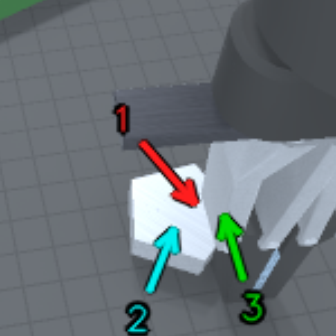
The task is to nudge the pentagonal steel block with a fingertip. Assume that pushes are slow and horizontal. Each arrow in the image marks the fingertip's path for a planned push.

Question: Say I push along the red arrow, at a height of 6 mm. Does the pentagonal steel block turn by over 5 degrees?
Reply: Yes.
